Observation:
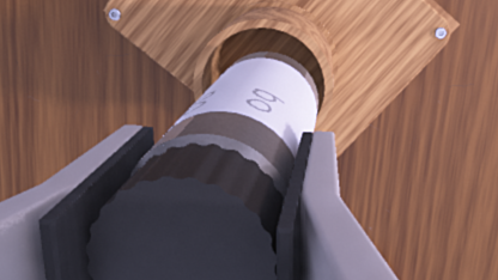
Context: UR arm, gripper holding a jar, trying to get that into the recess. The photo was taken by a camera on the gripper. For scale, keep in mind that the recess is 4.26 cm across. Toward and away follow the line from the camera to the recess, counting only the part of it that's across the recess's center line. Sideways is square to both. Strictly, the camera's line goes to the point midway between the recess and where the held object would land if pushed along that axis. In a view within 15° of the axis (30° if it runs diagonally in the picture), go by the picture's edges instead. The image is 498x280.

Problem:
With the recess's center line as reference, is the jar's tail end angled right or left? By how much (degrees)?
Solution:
2° left
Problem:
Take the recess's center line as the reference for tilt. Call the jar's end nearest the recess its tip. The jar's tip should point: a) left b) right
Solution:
a
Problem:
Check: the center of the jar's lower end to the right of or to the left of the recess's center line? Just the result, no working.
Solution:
Right
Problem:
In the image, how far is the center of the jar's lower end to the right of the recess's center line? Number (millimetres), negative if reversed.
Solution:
3.1
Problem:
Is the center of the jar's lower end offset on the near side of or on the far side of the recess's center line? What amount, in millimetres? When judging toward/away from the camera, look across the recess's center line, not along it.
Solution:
0.6 mm to the far side
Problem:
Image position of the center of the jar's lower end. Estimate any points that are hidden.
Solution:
(268, 98)
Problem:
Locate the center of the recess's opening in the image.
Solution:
(263, 87)
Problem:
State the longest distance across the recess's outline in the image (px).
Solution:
124
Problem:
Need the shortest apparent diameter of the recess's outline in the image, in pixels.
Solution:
116
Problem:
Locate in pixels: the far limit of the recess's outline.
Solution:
(241, 140)
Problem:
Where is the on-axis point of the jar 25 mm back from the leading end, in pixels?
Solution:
(252, 129)
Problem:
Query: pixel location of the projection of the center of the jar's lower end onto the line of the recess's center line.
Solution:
(260, 93)
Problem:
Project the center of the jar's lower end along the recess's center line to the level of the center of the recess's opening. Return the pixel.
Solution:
(271, 92)
